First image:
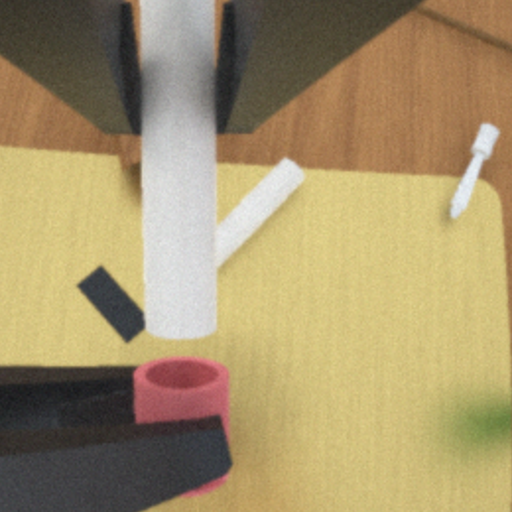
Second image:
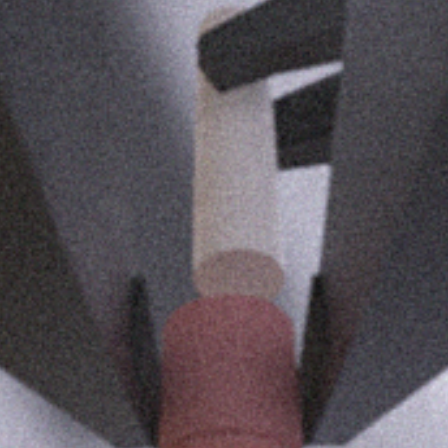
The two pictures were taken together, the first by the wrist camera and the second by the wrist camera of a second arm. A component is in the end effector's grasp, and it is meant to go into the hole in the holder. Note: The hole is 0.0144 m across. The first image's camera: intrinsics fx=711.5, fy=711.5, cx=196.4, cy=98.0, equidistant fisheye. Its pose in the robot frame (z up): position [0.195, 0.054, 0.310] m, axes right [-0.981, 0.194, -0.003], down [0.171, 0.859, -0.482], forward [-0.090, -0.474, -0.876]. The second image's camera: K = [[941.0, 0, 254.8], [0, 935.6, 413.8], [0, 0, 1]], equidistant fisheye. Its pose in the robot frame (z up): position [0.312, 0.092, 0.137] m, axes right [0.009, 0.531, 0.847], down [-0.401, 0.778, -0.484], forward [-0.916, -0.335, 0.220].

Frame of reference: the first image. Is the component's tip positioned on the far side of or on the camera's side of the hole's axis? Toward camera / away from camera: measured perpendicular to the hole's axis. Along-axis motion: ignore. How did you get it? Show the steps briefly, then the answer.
The first image: tip at [181, 327], hole at [181, 373]
The second image: tip at [239, 279], hole at [229, 336]
Let g be the gap along the axis, d the offset away from the first image's camera, and s the offset to the right in the first image
s ≈ 0.0 mm
In the first image it looks 9.0 mm out along the axis: 0.92 g + 0.4 d = 9.0
In the second image it looks 1.7 mm across the axis (right is positive): -1.0 d + 0.08 s = 1.7
Solving: g = 10.5 mm, d = -1.7 mm
So: camera's side
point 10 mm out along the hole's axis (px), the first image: [181, 326]
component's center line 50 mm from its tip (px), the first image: [177, 61]
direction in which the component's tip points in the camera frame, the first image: [0.01, 1.00, 0.02]
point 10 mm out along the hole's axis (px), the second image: [228, 283]
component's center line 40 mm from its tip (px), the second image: [234, 111]
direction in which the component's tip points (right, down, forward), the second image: [0.03, 0.84, -0.54]
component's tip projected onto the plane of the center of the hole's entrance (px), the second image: [240, 335]
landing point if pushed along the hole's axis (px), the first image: [182, 377]
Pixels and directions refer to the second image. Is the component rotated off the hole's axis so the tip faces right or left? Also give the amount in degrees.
0°
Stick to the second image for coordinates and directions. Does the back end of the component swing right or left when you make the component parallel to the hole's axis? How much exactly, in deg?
0°
